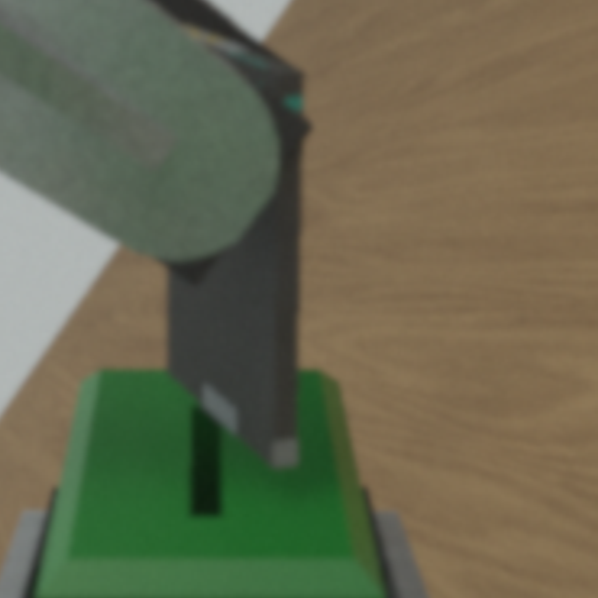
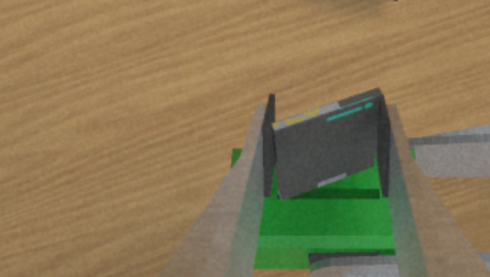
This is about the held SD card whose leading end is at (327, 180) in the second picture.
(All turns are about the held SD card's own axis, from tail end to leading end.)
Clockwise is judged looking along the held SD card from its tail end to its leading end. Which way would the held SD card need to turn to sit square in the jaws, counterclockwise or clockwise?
clockwise
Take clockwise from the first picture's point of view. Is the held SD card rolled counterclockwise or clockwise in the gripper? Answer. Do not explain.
counterclockwise
